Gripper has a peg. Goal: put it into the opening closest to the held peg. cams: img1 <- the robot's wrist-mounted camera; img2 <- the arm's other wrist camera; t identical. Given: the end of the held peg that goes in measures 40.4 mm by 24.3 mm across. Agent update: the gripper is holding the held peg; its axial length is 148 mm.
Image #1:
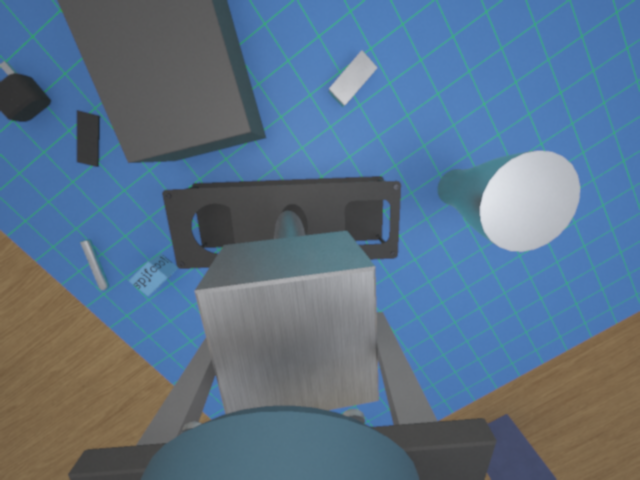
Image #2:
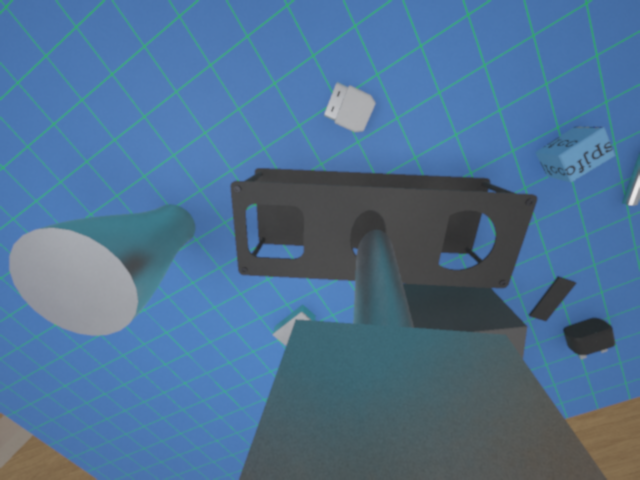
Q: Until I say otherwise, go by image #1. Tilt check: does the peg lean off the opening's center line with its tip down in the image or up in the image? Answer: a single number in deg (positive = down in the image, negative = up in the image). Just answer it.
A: -1

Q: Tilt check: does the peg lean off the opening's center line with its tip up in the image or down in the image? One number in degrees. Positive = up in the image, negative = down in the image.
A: 1

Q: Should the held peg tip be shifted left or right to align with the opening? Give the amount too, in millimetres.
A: right, 1.1 mm

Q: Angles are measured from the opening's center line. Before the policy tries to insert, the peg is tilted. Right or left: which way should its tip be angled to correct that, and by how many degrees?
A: Right, 5 degrees

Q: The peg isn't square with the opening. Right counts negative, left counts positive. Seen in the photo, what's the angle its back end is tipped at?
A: -5°

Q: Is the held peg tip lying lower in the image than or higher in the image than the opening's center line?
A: higher

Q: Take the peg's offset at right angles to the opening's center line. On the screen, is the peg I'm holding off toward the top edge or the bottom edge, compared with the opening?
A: top

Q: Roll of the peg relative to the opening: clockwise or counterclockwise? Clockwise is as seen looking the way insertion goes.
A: counterclockwise

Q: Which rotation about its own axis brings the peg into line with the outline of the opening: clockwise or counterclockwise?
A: clockwise

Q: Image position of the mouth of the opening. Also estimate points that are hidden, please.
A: (293, 226)

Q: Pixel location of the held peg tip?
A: (289, 233)

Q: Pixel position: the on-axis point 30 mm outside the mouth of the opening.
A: (291, 234)

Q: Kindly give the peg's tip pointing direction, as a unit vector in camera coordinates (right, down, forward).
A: [-0.14, -0.29, 0.95]

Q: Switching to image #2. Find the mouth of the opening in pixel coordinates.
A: (368, 237)

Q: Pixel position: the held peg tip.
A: (374, 257)

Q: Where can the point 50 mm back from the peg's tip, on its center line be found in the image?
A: (379, 301)

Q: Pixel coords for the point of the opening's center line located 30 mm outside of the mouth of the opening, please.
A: (373, 254)

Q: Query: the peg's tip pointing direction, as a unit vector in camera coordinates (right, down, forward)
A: [0.12, -0.36, 0.92]

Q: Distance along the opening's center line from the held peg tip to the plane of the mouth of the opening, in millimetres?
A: 32.0 mm

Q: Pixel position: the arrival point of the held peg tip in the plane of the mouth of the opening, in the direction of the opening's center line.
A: (369, 239)

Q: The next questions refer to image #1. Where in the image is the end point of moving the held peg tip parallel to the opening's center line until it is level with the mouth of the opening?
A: (292, 224)

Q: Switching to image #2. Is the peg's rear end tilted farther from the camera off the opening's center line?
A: no

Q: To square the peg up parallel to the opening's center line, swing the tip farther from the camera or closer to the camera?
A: closer
